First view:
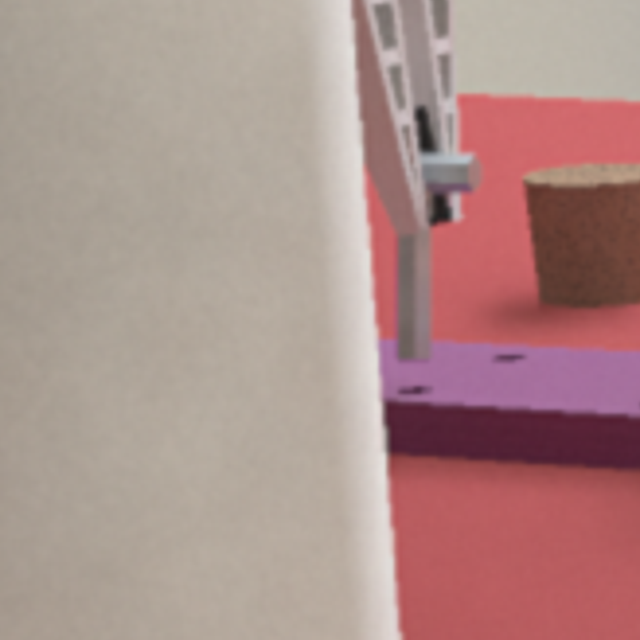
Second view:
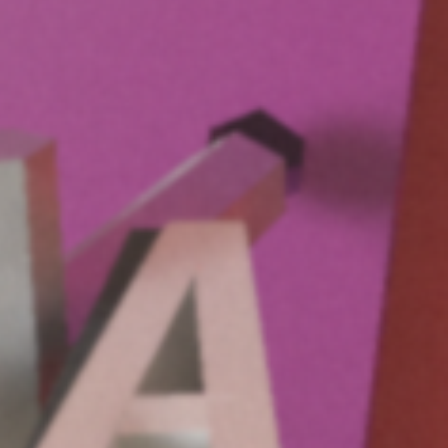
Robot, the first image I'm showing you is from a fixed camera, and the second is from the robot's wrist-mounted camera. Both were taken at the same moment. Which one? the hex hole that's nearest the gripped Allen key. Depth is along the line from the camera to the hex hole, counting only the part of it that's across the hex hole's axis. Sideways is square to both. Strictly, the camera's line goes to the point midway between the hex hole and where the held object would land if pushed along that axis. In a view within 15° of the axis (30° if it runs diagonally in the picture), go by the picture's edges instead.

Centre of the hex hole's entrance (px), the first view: (414, 390)
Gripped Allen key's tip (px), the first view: (413, 360)
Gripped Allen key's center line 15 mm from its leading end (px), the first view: (413, 270)
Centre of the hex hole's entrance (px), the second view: (254, 160)
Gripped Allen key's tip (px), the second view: (240, 183)
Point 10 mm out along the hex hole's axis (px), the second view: (226, 210)
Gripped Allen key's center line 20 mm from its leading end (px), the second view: (99, 304)
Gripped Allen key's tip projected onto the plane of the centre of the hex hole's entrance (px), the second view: (254, 159)
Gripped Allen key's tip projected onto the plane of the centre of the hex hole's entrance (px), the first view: (415, 390)

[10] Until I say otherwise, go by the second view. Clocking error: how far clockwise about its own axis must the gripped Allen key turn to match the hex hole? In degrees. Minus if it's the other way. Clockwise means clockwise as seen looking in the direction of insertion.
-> 9

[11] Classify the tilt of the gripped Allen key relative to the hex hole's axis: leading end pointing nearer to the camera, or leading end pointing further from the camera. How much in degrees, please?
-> Nearer, 5°

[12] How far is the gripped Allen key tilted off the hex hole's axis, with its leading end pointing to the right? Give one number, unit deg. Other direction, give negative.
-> 9
